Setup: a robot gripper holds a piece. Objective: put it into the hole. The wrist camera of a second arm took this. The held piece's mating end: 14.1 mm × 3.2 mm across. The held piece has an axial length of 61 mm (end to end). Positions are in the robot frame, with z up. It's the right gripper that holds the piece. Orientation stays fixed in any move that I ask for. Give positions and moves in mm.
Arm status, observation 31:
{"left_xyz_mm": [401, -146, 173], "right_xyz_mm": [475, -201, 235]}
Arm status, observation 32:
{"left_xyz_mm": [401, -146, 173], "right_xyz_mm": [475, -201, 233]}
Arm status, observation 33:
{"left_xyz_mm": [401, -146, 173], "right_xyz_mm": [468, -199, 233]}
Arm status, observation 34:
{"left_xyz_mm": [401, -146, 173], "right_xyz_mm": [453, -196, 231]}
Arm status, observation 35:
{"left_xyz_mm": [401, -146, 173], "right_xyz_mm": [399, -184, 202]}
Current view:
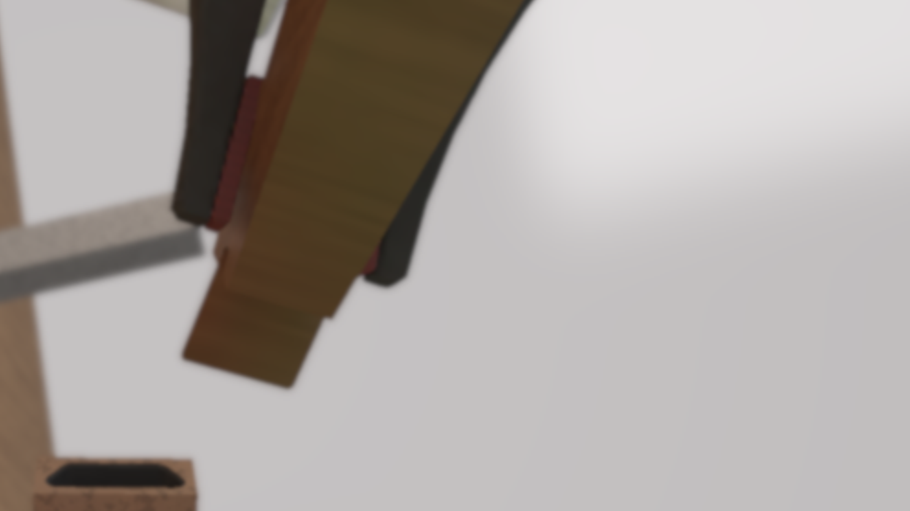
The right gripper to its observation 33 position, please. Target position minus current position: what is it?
[69, -15, 31]

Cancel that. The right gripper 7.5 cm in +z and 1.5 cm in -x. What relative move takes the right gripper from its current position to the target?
[-15, 0, 75]
